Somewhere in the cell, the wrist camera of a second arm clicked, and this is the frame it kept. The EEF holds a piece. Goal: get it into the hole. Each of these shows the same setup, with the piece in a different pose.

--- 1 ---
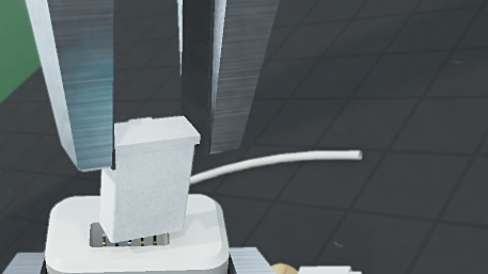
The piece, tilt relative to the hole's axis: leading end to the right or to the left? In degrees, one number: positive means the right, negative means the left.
-4.9
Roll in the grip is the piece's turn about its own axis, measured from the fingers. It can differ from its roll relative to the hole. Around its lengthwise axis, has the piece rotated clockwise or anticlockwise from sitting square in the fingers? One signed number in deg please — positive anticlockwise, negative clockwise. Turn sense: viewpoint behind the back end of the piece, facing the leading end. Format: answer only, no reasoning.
3.0
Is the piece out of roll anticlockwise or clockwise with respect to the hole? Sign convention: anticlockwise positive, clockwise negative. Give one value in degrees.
20.4
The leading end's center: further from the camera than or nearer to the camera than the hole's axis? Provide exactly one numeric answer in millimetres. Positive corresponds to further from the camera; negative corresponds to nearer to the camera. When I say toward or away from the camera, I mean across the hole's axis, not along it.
-0.9
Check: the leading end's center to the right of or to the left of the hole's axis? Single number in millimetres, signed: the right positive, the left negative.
2.9

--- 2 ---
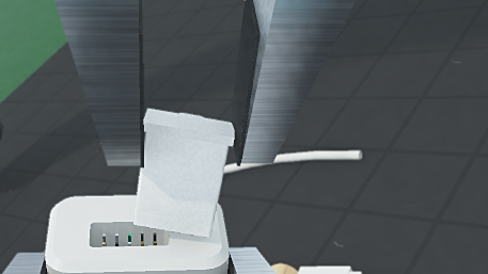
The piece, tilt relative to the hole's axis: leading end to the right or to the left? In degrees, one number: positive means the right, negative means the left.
-7.6
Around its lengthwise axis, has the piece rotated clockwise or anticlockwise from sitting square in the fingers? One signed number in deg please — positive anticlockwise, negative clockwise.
-8.1
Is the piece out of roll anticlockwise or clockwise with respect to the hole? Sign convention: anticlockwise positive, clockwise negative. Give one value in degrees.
-8.8
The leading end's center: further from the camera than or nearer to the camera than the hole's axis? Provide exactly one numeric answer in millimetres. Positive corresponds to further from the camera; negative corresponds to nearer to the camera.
0.7
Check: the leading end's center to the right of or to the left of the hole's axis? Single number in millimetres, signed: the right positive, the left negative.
10.3

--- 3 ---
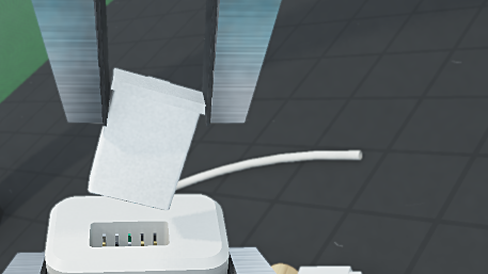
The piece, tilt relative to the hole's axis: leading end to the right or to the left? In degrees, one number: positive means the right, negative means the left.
-16.3
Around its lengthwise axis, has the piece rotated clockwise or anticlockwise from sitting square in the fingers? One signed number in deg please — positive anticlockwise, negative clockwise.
1.8
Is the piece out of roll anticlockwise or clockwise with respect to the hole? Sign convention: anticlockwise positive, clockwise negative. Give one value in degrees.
-1.6
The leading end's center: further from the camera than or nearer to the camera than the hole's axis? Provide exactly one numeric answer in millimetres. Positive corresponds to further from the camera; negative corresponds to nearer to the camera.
-1.7
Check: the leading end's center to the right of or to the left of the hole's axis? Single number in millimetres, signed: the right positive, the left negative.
0.2

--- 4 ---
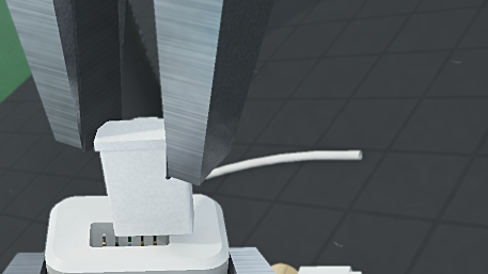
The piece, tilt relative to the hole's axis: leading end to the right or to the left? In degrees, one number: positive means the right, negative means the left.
6.0
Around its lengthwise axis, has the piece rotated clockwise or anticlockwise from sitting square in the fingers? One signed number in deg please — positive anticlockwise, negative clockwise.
25.0
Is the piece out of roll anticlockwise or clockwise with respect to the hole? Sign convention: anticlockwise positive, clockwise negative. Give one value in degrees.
-6.8
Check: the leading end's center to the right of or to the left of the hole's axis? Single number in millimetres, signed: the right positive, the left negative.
6.1

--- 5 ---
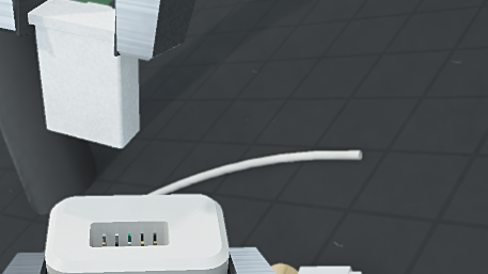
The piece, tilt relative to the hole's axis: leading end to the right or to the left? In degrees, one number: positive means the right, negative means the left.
0.0
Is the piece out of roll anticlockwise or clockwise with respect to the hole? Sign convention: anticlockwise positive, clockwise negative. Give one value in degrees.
-26.8
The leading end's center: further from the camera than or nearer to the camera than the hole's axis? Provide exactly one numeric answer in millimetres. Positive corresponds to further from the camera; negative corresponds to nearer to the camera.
2.5
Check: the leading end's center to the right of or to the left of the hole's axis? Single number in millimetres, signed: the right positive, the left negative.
-6.8

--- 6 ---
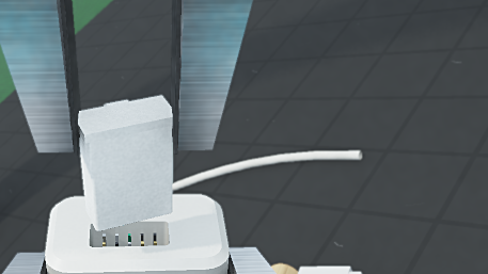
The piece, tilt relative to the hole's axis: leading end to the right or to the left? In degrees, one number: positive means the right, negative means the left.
0.7
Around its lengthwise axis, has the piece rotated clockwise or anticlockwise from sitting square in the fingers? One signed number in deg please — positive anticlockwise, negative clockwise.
19.0
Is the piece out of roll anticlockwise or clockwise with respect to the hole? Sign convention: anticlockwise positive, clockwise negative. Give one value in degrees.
19.0
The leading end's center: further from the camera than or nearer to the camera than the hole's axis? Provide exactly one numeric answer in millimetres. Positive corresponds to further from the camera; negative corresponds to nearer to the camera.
-1.9
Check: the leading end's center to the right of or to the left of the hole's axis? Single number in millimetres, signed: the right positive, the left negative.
0.2

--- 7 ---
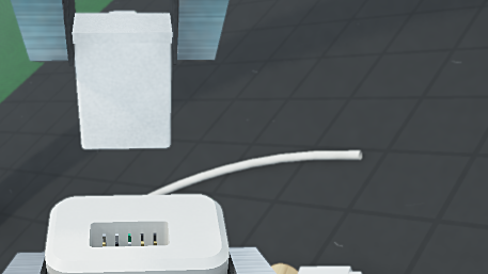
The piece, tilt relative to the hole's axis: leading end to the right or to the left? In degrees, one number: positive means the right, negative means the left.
0.0
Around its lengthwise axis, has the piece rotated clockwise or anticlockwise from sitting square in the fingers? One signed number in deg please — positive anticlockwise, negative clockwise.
0.0
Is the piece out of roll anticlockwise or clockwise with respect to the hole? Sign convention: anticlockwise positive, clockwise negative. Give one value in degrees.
0.0
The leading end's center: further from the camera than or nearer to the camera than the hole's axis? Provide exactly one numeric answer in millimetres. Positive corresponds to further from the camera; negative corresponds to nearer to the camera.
0.0
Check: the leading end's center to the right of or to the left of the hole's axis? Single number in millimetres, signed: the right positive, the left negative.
0.0

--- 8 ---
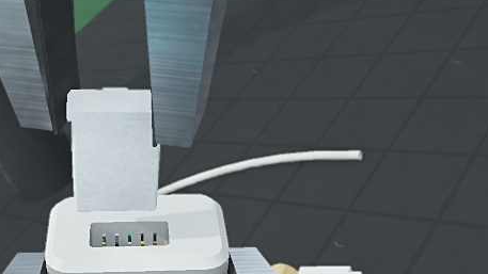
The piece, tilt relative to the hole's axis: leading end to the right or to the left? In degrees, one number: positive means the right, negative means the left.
-2.6
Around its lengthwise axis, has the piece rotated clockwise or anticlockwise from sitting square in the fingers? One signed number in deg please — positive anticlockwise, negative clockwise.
19.0
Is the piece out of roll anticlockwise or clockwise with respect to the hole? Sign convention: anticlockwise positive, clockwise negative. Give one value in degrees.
2.8
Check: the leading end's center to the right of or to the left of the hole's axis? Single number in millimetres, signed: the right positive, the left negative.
-2.9
